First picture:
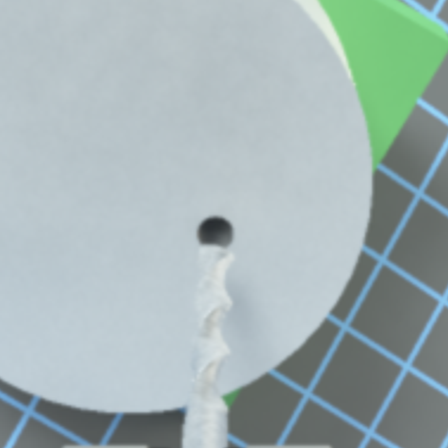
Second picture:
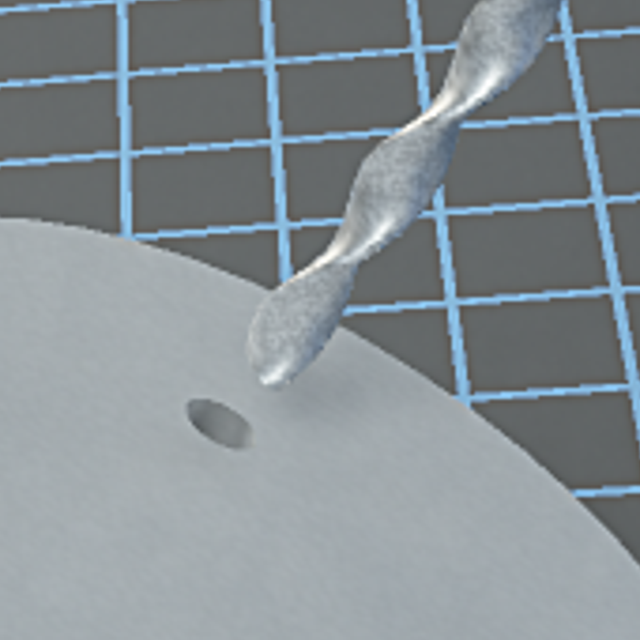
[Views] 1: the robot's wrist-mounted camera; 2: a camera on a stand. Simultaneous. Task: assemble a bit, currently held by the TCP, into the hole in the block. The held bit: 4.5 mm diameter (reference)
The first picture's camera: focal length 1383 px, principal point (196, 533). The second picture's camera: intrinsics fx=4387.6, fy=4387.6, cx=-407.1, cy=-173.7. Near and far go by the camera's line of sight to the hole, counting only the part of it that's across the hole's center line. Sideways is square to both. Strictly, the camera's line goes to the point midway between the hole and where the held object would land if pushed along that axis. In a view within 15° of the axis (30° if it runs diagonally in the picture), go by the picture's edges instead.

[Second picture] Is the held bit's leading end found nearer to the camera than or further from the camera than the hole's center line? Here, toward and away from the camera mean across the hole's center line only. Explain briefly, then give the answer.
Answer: The second picture: leading end at (263, 366), hole at (221, 424)
The first picture: leading end at (216, 253), hole at (215, 234)
Let g be the gap along the axis, d the offset away from the second picture's camera, and s the offset to the right in the second picture
s ≈ 0.4 mm
In the second picture it looks 4.2 mm out along the axis: 0.88 g + 0.47 d = 4.2
In the first picture it looks 0.1 mm across the axis (right is positive): 0.59 d - 0.81 s = 0.1
Solving: g = 4.4 mm, d = 0.7 mm
=> further
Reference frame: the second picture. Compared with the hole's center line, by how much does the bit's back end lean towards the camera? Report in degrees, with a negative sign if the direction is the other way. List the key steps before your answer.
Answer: Leading end at (263, 366)
20 mm back along its center line: (448, 110)
If it were straight, that would be at (421, 99)
The difference has a component of 5.4 px further from the camera
At about 6.89 px/mm, that's 5.4 / 6.89 = 0.8 mm
Its back end leans asin(0.8 / 20) = 2° that way, so its leading end points nearer to the camera
=> -2
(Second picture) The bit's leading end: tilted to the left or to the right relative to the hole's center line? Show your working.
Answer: Leading end at (263, 366)
20 mm back along its center line: (448, 110)
If it were straight, that would be at (421, 99)
The difference has a component of 29.0 px to the right
At about 17.79 px/mm, that's 29.0 / 17.79 = 1.6 mm
Its back end leans asin(1.6 / 20) = 5° that way, so its leading end points to the left
=> left
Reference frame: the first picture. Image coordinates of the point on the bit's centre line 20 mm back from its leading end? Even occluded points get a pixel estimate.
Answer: (211, 337)
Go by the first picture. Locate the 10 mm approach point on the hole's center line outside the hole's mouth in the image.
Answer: (216, 266)
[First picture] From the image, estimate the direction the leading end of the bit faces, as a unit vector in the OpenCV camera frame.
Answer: [0.04, -0.63, 0.78]
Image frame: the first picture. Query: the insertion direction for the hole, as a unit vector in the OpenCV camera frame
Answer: [0.00, -0.56, 0.83]
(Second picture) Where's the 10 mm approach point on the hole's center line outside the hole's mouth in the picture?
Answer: (298, 294)
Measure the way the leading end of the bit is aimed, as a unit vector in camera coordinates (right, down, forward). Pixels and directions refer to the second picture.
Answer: [-0.47, 0.78, 0.40]
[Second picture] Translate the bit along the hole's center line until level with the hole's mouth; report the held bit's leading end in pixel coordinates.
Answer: (229, 423)
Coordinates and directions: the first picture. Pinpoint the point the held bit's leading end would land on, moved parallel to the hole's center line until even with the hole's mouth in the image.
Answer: (216, 239)
